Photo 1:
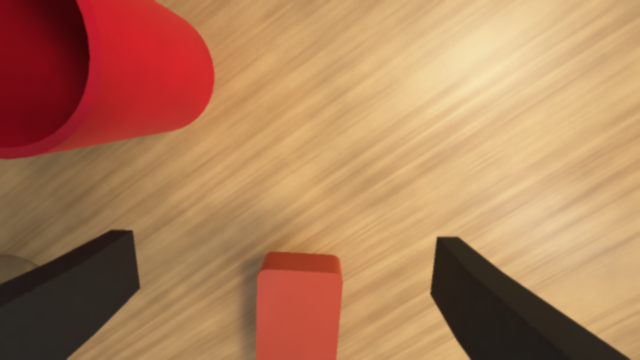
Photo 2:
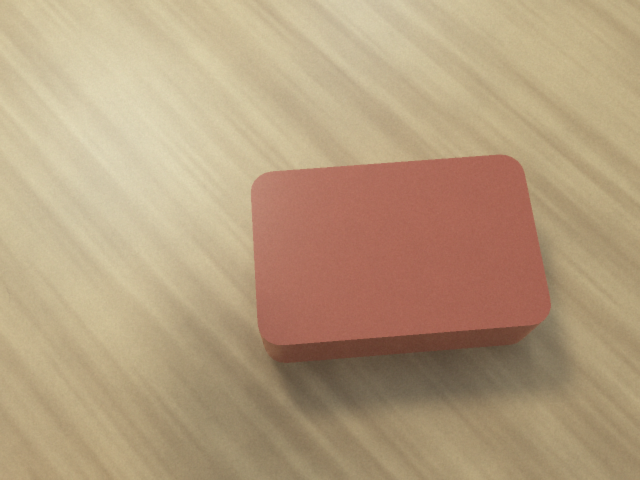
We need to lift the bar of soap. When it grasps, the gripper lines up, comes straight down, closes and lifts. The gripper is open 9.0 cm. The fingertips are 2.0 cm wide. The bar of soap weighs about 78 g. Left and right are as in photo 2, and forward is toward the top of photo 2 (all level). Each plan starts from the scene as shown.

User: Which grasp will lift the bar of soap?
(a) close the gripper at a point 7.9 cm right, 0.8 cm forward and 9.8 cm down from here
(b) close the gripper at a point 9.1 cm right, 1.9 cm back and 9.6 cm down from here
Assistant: (a)
